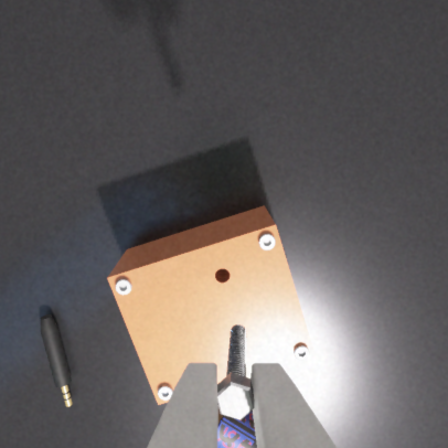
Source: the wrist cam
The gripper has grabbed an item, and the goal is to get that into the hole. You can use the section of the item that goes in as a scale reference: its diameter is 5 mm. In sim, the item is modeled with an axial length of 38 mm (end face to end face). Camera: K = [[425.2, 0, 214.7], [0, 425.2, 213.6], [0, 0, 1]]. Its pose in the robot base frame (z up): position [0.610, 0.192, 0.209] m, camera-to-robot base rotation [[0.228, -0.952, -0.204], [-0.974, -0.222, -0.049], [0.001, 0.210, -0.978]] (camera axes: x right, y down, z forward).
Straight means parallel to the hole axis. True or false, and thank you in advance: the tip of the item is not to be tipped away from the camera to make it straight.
True
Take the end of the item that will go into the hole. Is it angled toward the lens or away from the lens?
Away from the lens
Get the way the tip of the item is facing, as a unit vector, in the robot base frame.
[-0.07, -0.09, -0.99]
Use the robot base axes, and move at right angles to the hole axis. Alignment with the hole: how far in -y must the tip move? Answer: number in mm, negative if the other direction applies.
-4
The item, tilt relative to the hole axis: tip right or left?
Right
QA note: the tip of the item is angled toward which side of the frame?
Right
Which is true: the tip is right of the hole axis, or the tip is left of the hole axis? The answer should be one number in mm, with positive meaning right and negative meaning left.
4
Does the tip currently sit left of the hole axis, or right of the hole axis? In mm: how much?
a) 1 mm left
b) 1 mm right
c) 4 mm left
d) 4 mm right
d
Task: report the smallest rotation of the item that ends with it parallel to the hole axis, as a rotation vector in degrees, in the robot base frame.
[5, -4, 0]
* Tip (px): (238, 331)
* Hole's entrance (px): (222, 275)
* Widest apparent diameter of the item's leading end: 16 px
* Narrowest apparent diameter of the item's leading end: 15 px
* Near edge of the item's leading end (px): (237, 324)
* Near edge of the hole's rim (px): (221, 268)
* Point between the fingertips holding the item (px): (233, 380)
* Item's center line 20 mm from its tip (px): (237, 362)
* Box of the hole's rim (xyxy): [214, 268, 230, 282]
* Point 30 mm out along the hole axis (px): (224, 306)
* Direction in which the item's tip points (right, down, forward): [0.07, -0.12, 0.99]
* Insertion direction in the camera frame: [0.00, -0.21, 0.98]
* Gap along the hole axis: 49 mm
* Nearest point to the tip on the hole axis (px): (225, 332)
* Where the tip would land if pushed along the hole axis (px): (231, 275)
